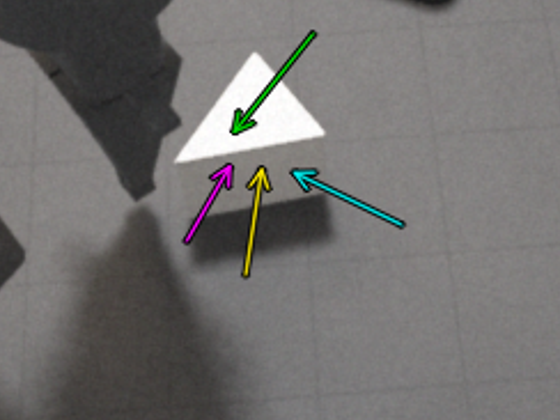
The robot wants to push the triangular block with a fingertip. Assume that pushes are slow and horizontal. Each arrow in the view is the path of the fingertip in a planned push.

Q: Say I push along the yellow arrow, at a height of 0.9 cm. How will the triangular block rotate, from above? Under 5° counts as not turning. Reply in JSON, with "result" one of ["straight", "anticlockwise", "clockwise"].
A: {"result": "straight"}
